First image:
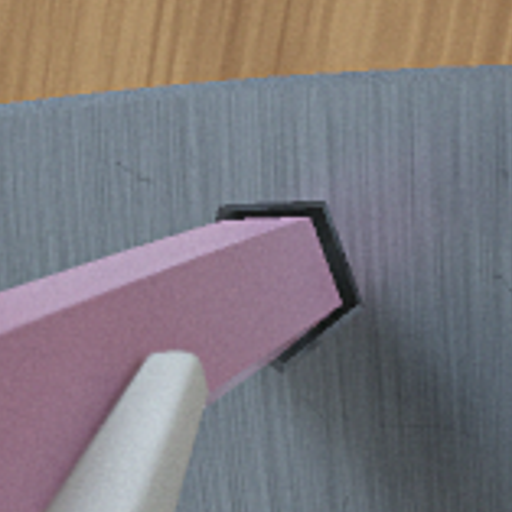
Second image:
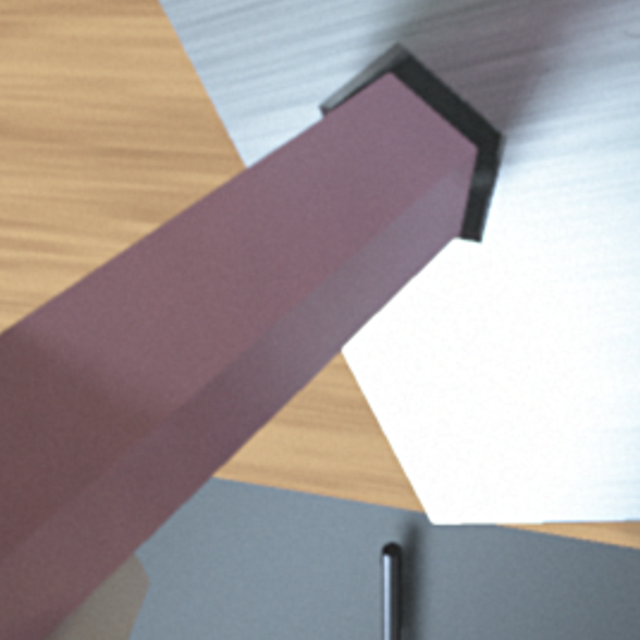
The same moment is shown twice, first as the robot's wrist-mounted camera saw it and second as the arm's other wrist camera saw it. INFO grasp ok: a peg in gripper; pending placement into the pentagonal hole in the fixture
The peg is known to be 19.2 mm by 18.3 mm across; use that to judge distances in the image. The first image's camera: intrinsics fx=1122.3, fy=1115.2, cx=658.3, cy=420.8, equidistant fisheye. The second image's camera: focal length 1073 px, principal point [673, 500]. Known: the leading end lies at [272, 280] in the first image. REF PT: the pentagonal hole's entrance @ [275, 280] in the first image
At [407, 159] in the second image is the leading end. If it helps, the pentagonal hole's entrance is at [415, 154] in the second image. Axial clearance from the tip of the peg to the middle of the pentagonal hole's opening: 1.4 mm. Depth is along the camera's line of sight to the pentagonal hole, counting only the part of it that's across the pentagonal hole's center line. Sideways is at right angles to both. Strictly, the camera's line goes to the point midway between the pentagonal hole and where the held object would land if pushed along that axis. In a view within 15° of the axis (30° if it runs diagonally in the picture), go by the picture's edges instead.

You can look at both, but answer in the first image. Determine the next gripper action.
It's lined up and straight, so slide it straight in.
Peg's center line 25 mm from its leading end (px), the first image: [197, 317]
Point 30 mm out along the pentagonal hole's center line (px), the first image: [183, 326]
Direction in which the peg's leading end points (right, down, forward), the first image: [0.00, -0.28, 0.96]
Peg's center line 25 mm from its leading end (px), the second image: [281, 260]
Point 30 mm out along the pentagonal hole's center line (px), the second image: [262, 280]
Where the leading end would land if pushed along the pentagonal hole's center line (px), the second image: [413, 154]
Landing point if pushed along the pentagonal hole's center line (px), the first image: [275, 278]
